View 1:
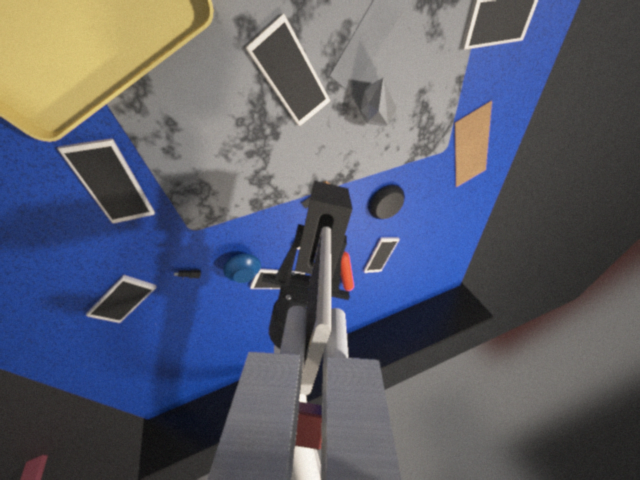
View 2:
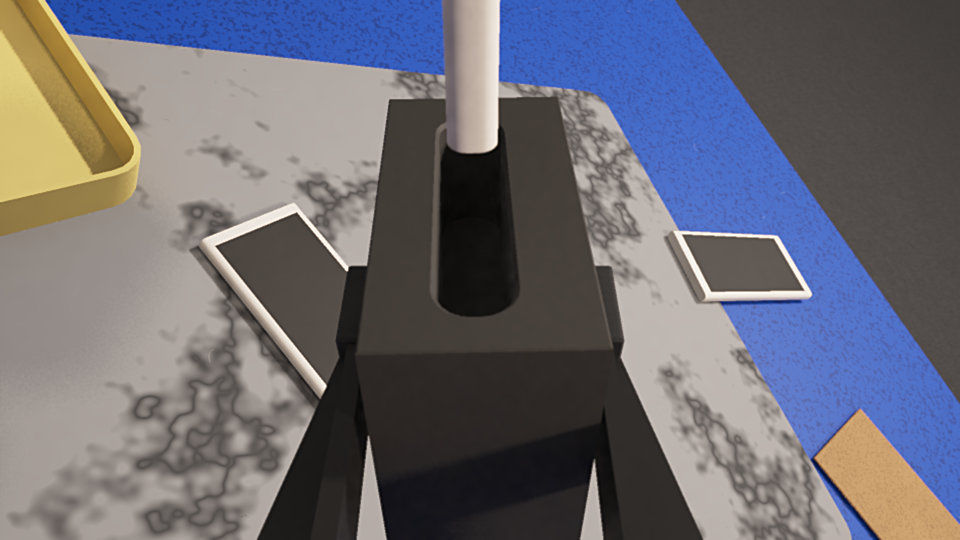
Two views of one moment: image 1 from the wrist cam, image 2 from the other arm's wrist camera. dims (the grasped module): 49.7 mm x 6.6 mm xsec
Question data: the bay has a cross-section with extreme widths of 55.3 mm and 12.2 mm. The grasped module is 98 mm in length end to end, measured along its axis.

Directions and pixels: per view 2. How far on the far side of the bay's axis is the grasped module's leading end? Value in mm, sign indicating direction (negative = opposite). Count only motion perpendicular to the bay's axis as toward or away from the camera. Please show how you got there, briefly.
View 2: tip at (469, 64), bay at (472, 200)
View 1: tip at (319, 254), bay at (320, 242)
Let g be the gap along the axis, d the offset away from view 2's camera, and s the offset to the right in view 2
s ≈ -0.2 mm
In view 2 it looks 20.8 mm out along the axis: 0.81 g + 0.59 d = 20.8
In view 1 it looks 9.4 mm out along the axis: 0.47 g - 0.87 d + 0.15 s = 9.4
Solving: g = 24.1 mm, d = 2.2 mm
=> 2.2
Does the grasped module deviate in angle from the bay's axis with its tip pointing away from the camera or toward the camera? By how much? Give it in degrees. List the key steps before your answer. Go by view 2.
Tip at (469, 64)
10 mm back along its center line: (468, 0)
If it were straight, that would be at (468, 0)
The difference has a component of 0.1 px toward the camera
At about 2.7 px/mm, that's 0.1 / 2.7 = 0.0 mm
Its back end leans asin(0.0 / 10) = 0° that way
=> 0 deg
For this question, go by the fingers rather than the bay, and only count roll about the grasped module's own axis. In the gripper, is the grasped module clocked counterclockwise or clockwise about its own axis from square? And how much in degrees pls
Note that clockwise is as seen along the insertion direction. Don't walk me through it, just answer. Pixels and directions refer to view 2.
Clockwise, 10 deg
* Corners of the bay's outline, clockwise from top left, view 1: (320, 212), (334, 216), (320, 269), (307, 267)
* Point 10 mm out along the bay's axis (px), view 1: (320, 248)
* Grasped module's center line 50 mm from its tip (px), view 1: (317, 296)
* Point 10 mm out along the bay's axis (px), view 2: (471, 151)
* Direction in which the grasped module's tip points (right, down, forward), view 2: [0.00, 0.74, 0.67]
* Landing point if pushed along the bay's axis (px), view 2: (471, 193)
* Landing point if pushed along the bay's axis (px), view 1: (320, 240)
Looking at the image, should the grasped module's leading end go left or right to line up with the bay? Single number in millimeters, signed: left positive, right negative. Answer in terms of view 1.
0.2
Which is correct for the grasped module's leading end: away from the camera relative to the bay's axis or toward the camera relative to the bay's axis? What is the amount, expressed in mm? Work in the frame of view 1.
Toward, 2.2 mm
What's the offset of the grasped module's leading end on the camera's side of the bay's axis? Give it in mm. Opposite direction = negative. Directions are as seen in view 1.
2.2
